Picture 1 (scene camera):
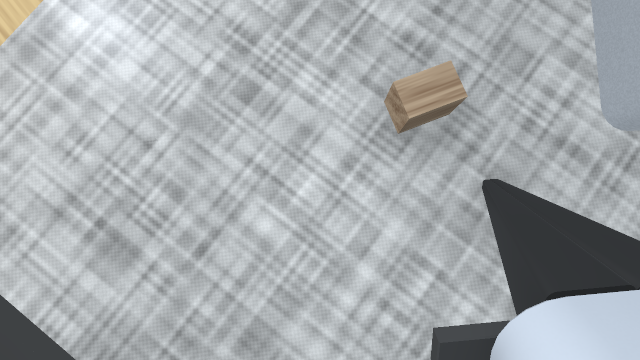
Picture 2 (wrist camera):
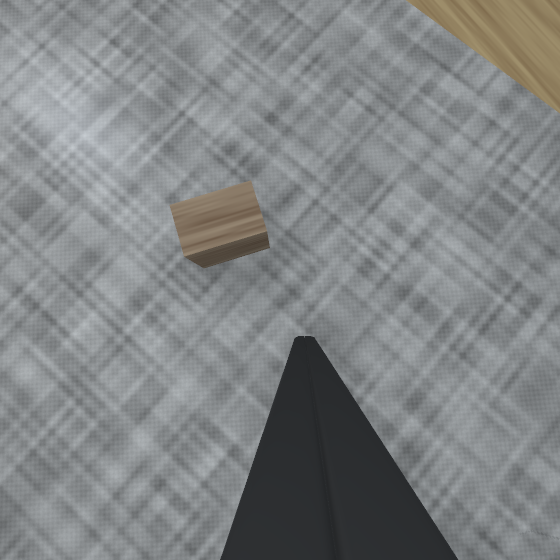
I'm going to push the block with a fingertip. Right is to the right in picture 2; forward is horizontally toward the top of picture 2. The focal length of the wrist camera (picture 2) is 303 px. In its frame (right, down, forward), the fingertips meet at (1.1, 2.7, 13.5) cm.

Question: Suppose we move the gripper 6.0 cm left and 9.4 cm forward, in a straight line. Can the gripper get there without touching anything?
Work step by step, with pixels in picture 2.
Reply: Path of the gripper's tip: (304, 339) to (177, 141)
Height above the table: 0.6 cm to 0.6 cm
After 4.6 cm, a finger hits the block at (244, 251).
Answer: No
